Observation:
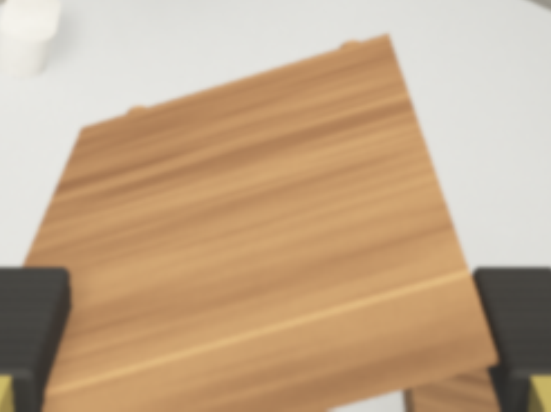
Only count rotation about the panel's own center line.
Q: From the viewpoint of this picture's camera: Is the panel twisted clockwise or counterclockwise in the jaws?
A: counterclockwise

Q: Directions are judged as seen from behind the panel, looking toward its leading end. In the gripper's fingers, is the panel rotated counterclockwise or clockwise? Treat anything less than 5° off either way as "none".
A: counterclockwise
